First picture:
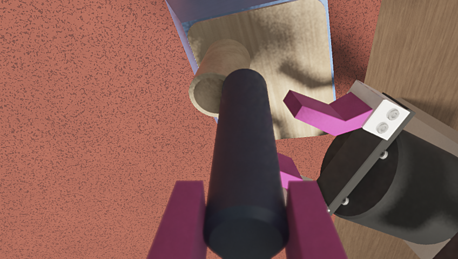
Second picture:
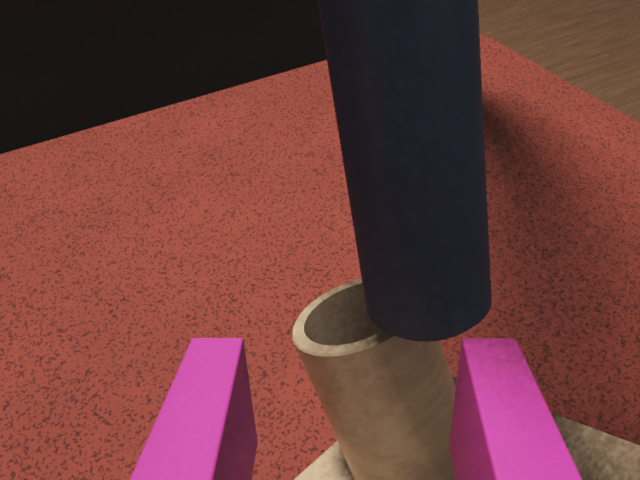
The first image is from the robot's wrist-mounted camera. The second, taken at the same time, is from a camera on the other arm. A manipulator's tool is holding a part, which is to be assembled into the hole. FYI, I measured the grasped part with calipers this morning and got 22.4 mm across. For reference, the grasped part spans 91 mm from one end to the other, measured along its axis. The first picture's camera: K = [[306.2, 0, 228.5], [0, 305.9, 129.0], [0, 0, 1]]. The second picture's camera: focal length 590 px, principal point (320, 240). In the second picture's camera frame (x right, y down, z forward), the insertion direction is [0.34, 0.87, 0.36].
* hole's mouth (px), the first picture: (214, 96)
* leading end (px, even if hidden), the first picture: (244, 88)
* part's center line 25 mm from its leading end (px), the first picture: (244, 112)
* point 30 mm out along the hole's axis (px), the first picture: (200, 133)
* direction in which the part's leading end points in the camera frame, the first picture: [0.04, -0.54, 0.84]
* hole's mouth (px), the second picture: (356, 310)
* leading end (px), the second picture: (428, 310)
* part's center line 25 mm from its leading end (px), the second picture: (415, 184)
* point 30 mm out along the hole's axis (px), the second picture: (304, 178)
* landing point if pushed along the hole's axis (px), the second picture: (431, 319)
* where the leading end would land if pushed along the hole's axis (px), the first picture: (245, 85)
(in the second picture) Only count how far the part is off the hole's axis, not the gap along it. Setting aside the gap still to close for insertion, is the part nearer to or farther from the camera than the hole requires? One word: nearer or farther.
nearer
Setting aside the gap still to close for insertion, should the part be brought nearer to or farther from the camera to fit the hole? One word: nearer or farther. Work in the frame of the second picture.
farther
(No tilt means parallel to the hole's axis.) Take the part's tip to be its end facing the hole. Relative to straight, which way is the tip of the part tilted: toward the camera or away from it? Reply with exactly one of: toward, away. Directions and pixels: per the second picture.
away
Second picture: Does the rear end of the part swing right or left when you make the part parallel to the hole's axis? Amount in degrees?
10° left
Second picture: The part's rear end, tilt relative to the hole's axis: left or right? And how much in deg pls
10° right
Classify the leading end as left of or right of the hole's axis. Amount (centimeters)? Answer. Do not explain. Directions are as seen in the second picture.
1.32 cm right
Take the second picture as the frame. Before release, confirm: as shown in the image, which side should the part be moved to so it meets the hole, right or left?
Left
